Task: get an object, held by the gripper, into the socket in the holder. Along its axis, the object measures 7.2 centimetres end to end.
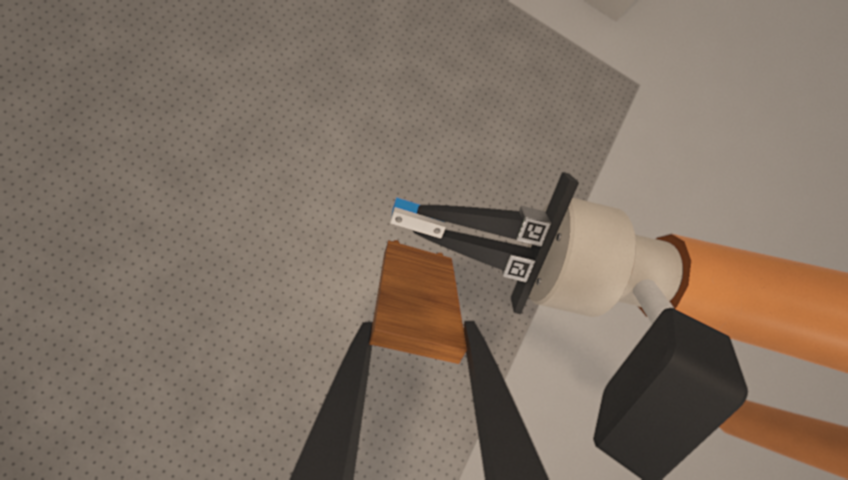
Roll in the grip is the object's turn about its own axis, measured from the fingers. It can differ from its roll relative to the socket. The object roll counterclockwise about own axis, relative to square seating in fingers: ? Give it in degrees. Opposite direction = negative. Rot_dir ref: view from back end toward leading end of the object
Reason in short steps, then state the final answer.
Across its leading end, its midline runs from (392, 241) to (443, 255)
Square in the fingers, that would run from (391, 248) to (444, 248)
So it's rolled about 19° clockwise
Answer: -19
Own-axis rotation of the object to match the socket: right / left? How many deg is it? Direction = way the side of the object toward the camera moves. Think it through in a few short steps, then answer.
Across its leading end, its midline runs from (392, 241) to (443, 255)
Matched to the socket, that would run from (392, 241) to (443, 255)
So it's rolled about 0°
Answer: 0 deg
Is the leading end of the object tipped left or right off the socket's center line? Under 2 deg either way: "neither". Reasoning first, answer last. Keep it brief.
Leading end at (418, 248)
50 mm back along its center line: (418, 308)
If it were straight, that would be at (418, 308)
The difference has a component of 0.0 px right
At about 2.3 px/mm, that's 0.0 / 2.3 = 0.0 mm
Its back end leans asin(0.0 / 50) = 0° that way
Answer: neither
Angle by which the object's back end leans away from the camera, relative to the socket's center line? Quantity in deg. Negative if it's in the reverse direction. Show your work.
Leading end at (418, 248)
50 mm back along its center line: (418, 308)
If it were straight, that would be at (418, 308)
The difference has a component of 0.0 px towards the camera
At about 1.77 px/mm, that's 0.0 / 1.77 = 0.0 mm
Its back end leans asin(0.0 / 50) = 0° that way
Answer: 0
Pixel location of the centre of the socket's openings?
(418, 225)
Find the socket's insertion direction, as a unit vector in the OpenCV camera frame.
[-0.03, -0.48, 0.88]
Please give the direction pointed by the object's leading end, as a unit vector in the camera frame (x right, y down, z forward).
[-0.03, -0.48, 0.88]
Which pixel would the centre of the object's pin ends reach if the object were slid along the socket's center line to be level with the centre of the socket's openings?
(418, 225)
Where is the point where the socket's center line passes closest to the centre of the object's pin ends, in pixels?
(418, 248)
